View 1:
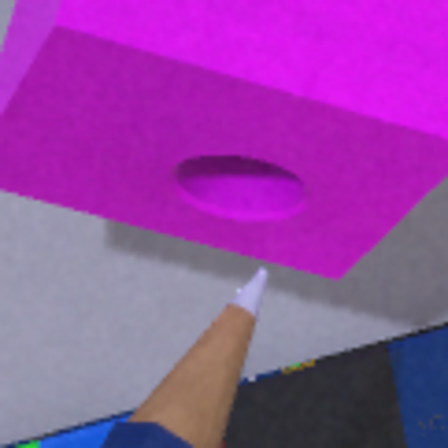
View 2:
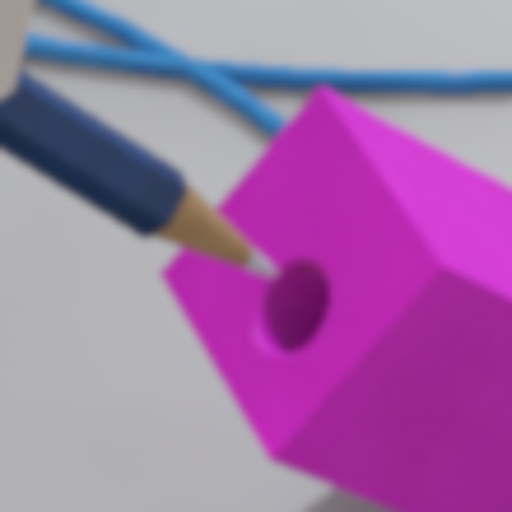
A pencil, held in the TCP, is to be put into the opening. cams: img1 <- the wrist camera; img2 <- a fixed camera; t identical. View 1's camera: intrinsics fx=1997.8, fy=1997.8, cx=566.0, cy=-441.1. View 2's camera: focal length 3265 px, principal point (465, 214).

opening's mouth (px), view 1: (239, 189)
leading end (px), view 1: (264, 272)
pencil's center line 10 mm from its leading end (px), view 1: (203, 383)
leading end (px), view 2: (273, 274)
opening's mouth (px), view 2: (291, 307)
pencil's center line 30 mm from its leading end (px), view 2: (62, 141)
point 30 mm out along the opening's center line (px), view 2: (106, 223)
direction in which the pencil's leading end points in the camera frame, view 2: [0.74, 0.49, 0.46]
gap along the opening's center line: 8 mm
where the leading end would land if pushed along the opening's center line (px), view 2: (320, 295)
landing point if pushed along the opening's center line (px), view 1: (281, 179)

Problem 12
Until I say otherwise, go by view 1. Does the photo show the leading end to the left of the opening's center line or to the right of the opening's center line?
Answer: right

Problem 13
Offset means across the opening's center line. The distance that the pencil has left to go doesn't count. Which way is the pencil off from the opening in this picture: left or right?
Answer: right

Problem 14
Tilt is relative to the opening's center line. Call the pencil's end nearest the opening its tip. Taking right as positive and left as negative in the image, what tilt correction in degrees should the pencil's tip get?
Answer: -18°

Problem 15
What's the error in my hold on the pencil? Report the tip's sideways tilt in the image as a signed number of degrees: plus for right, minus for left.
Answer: 18°

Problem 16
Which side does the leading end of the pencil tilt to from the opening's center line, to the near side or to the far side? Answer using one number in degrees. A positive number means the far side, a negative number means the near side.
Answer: 4

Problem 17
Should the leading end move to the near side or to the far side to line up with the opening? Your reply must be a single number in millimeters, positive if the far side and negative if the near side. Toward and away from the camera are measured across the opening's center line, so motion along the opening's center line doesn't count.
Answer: 3

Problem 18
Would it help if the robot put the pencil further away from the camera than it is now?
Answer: Yes
